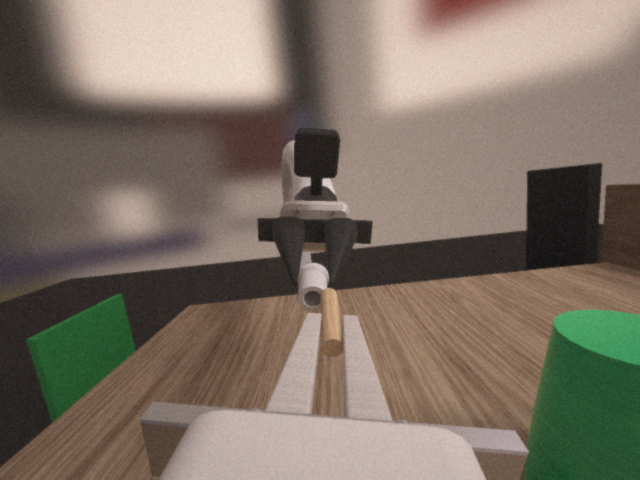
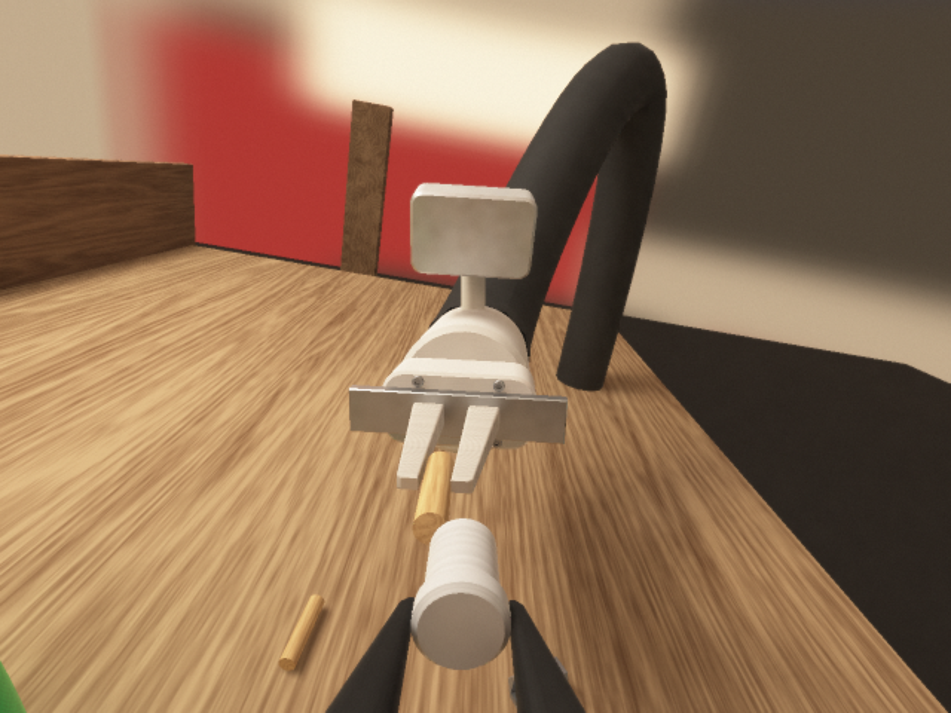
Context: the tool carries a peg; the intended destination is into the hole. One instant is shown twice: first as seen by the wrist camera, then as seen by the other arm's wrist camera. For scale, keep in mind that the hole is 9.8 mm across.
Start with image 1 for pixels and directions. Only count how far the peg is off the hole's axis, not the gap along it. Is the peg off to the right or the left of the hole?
It's off to the right.
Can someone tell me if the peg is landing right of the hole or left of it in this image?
It's landing right of it.
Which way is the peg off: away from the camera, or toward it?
toward
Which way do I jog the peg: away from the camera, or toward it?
away
